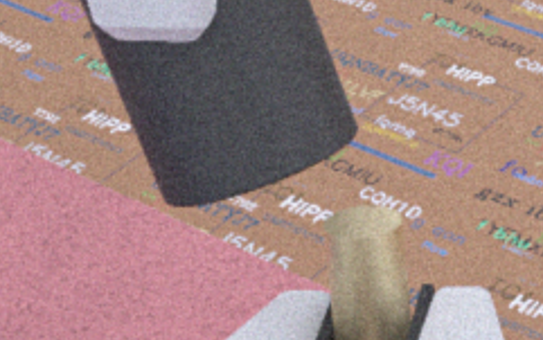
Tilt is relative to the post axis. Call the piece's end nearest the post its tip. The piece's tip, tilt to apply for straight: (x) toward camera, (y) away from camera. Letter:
y
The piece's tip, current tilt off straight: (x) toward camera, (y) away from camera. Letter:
x
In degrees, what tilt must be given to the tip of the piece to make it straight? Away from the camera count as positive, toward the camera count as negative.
+9°
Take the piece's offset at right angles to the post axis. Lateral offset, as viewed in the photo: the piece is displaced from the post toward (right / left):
Left
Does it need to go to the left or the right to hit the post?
right
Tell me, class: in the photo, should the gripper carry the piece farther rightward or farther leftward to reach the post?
It should carry it farther rightward.
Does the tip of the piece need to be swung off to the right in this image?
No.
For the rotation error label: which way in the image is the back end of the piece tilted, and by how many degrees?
Left, 14°
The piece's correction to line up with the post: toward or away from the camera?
Toward
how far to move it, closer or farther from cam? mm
closer, 8.0 mm
